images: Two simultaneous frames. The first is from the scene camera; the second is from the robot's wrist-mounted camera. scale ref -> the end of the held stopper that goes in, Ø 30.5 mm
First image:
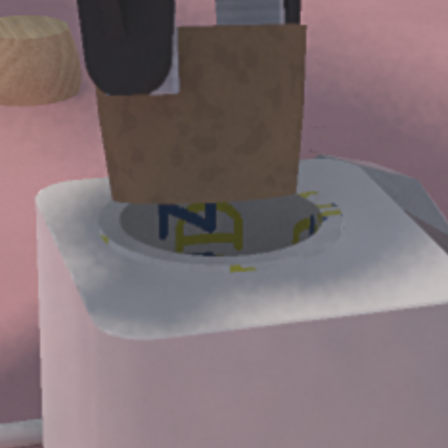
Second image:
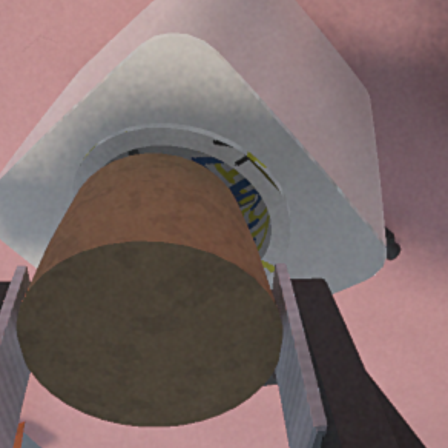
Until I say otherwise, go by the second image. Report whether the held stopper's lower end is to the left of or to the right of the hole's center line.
Left
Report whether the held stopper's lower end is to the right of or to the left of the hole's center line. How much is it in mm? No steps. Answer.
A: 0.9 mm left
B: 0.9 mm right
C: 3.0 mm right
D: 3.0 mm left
D
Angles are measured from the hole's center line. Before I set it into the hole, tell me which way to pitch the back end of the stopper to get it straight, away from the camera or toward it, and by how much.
Away from the camera by 14°
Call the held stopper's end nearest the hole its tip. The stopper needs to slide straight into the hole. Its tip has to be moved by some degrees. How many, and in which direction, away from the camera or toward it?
14 degrees, toward the camera.
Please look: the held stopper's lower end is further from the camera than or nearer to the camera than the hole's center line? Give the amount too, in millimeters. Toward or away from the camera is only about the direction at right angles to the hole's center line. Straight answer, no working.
0.6 mm nearer
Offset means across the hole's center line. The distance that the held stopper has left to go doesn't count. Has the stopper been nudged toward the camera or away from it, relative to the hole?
Toward it
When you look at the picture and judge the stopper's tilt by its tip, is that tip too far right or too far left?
The tip is too far left.
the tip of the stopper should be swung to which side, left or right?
right
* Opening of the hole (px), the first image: (221, 217)
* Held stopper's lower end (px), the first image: (205, 195)
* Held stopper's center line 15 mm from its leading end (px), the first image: (201, 96)
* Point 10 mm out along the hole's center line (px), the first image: (222, 155)
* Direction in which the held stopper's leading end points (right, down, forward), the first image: [0.03, 1.00, 0.04]
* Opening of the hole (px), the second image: (177, 223)
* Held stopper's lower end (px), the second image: (154, 232)
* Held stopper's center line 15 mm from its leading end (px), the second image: (151, 295)
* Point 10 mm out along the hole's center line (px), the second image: (162, 268)
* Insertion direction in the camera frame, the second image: [0.21, -0.66, 0.72]
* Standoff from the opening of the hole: 4.1 mm
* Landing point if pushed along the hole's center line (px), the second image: (161, 214)
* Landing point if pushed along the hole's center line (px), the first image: (205, 221)
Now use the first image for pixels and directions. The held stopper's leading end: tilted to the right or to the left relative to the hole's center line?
Right
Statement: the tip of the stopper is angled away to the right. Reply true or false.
true
